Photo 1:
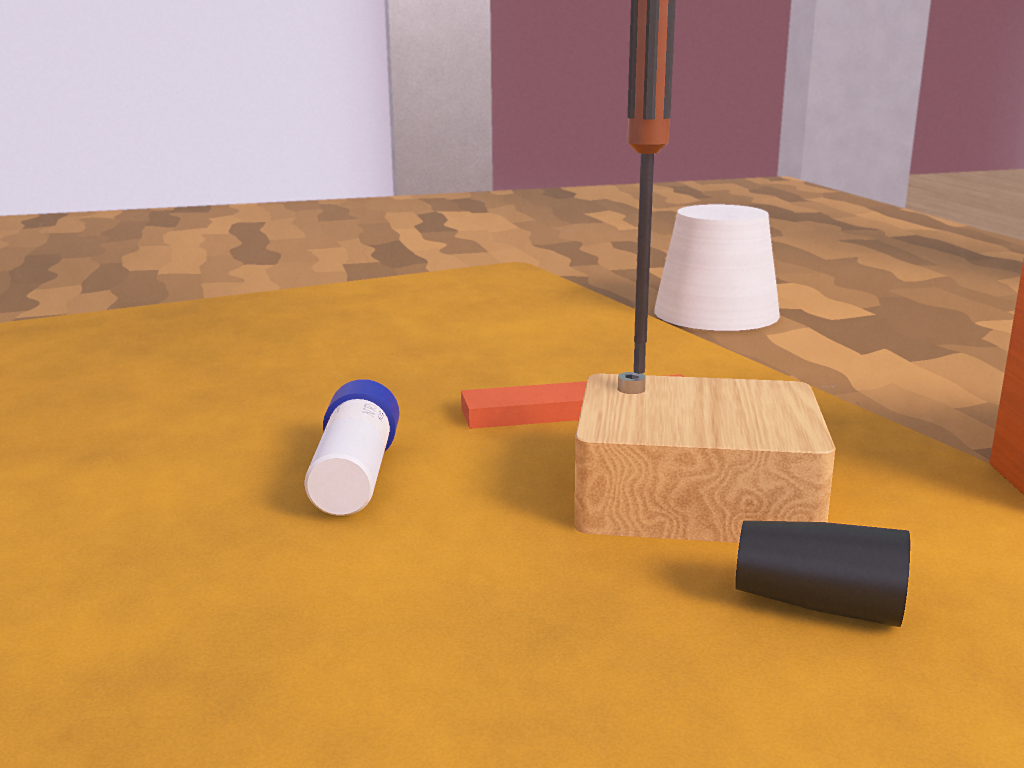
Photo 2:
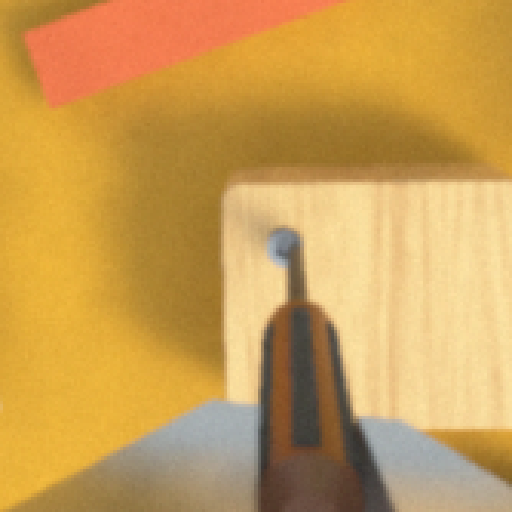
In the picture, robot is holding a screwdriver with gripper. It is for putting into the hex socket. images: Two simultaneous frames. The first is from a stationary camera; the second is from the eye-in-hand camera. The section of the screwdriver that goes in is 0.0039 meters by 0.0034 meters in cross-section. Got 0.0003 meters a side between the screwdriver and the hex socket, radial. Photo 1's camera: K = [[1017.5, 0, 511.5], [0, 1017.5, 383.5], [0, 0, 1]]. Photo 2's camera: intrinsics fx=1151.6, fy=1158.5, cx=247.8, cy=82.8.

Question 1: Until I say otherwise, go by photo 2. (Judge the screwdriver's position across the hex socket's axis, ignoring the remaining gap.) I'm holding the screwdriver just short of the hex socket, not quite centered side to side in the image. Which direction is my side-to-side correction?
Leftward.
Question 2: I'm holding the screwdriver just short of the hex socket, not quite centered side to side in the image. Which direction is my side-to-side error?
Rightward.
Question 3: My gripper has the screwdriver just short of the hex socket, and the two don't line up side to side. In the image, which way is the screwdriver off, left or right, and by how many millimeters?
Right, 2 mm
